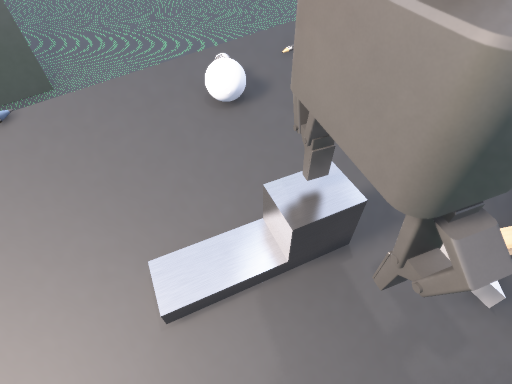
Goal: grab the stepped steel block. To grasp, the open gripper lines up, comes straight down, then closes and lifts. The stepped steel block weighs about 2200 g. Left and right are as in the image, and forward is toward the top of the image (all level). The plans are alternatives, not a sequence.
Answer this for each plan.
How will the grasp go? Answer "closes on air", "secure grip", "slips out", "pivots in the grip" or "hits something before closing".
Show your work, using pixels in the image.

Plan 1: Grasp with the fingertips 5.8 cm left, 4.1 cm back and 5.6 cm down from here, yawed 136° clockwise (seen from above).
Open fingertips: (211, 289) and (314, 338)
Their height above the table: 2.0 cm
Way in: clear.
Between the pads: nothing. They close 0.3 cm short of it.
Answer: closes on air

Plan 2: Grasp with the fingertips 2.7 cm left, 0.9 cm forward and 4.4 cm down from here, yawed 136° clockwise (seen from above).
Open fingertips: (252, 224) and (348, 261)
Their height above the table: 3.2 cm
Way in: clear.
The fingers overlap it by 3.1 cm from their tips.
They meet a corner or a slope.
That's too steep for friction to hold.
Answer: slips out
